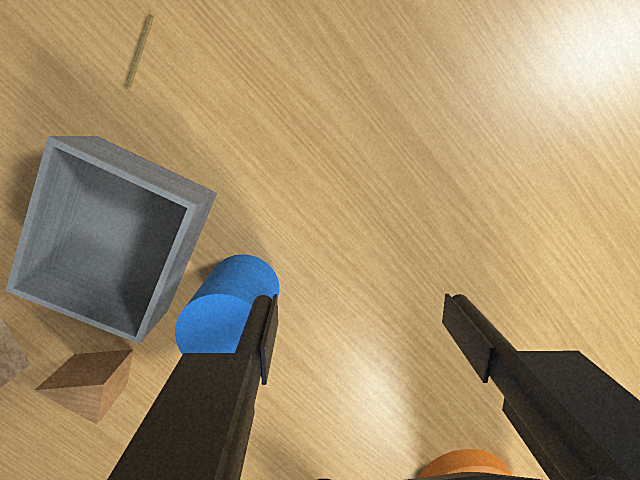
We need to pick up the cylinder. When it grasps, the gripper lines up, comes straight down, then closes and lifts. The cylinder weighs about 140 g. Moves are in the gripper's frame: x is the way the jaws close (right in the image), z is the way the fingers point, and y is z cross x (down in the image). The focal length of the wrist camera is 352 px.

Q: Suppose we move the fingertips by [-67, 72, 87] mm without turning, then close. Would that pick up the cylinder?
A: No

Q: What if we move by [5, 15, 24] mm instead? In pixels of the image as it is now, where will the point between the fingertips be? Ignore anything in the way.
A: [364, 312]

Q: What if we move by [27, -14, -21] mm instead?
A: [452, 298]
